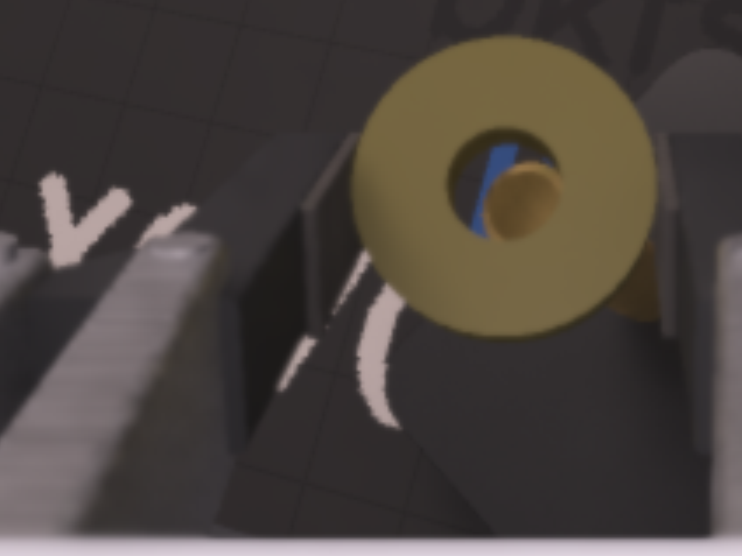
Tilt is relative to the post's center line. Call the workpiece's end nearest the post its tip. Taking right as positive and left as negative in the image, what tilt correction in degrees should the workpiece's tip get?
15.1°

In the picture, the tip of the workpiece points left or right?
left

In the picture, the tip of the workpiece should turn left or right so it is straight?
right
